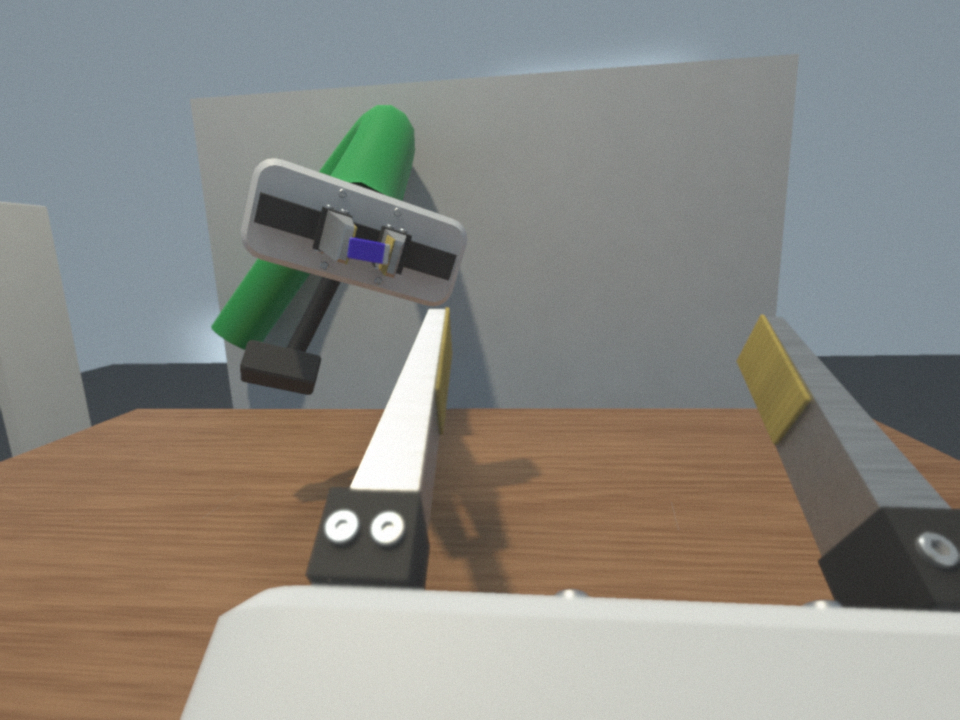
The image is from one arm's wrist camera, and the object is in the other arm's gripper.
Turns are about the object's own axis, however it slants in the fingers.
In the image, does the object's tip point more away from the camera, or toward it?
toward
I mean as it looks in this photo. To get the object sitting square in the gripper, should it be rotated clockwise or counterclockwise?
clockwise
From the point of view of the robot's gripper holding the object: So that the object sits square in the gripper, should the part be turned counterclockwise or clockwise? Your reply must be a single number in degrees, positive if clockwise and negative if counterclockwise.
-7
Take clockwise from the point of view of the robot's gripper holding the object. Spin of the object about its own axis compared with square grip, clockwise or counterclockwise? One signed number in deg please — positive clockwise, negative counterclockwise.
+7
